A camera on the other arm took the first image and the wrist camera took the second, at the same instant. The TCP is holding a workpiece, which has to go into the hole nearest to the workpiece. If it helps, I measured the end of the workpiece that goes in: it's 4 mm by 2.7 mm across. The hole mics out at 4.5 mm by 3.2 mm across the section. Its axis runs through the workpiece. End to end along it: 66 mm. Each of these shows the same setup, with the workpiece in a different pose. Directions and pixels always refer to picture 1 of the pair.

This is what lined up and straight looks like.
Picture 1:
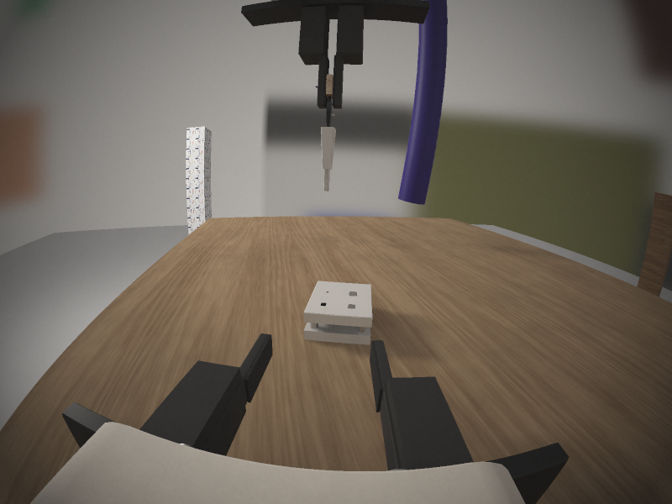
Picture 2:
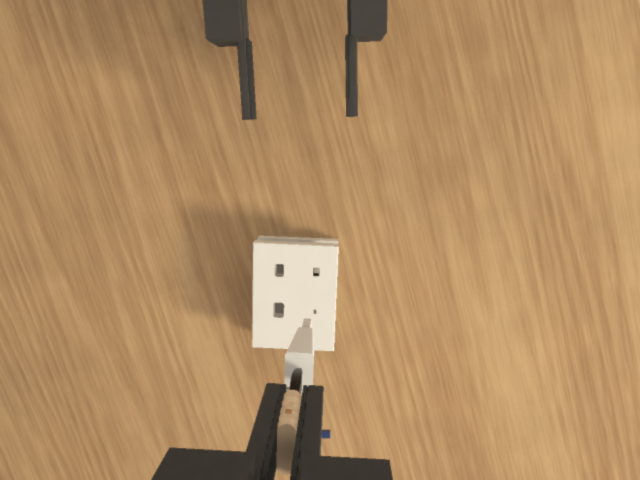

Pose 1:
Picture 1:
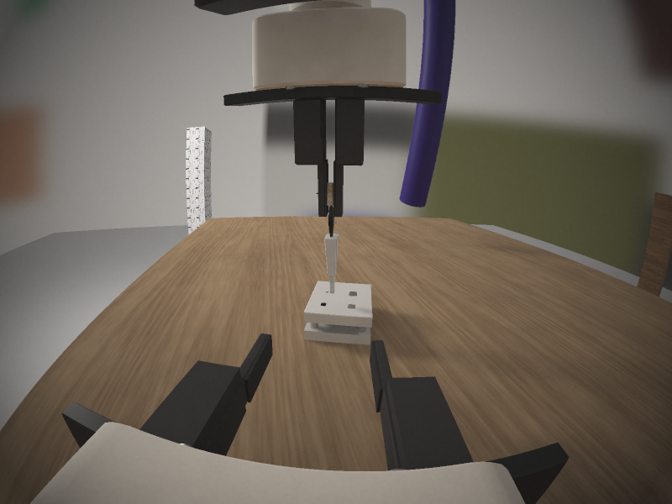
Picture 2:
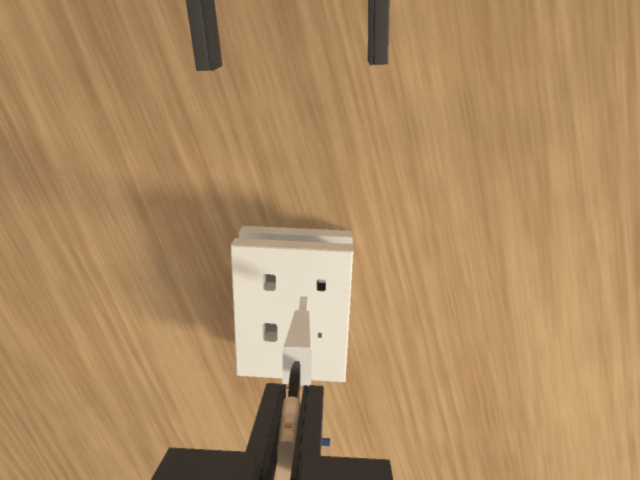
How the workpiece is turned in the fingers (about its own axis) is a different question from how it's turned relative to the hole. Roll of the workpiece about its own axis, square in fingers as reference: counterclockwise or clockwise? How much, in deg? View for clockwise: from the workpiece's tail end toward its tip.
0°
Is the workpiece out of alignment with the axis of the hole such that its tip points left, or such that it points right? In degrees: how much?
right, 2°
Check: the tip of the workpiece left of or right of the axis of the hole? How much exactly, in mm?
right, 5.2 mm
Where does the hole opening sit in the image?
[323, 304]

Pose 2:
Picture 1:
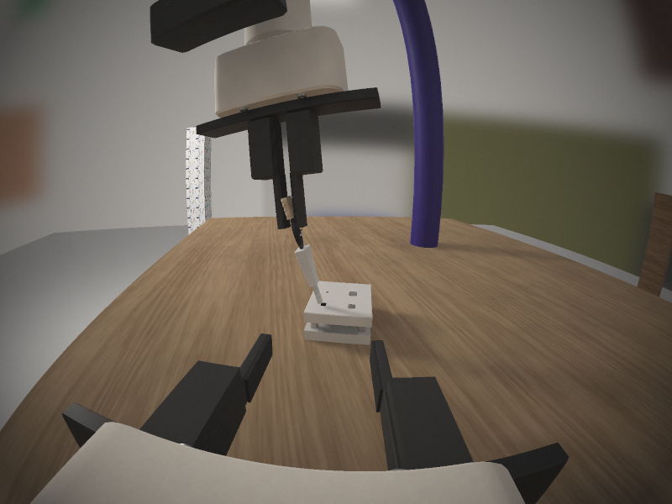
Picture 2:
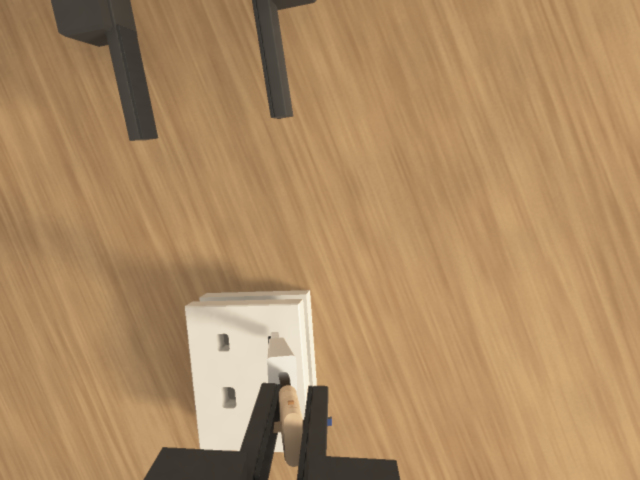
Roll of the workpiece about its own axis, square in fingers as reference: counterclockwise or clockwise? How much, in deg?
counterclockwise, 4°
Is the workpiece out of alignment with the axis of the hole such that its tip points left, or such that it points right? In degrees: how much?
right, 18°
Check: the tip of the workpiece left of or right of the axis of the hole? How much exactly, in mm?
left, 1.9 mm
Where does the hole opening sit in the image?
[323, 304]
